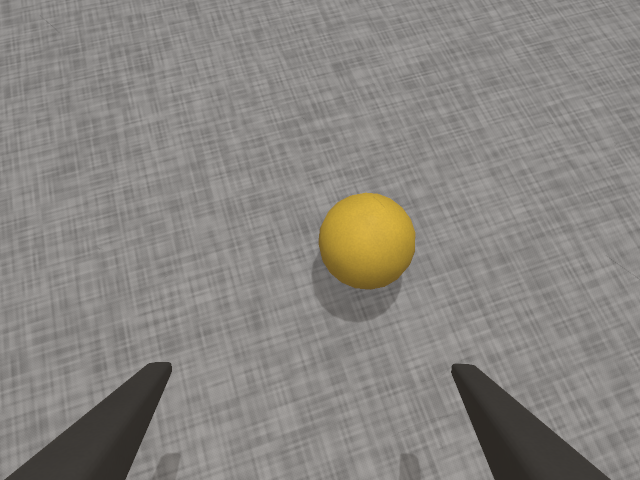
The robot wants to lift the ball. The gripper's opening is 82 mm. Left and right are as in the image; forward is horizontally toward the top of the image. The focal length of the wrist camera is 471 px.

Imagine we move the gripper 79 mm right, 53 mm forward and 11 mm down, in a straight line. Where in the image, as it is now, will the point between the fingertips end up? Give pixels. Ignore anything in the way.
(529, 225)

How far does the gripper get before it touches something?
All the way
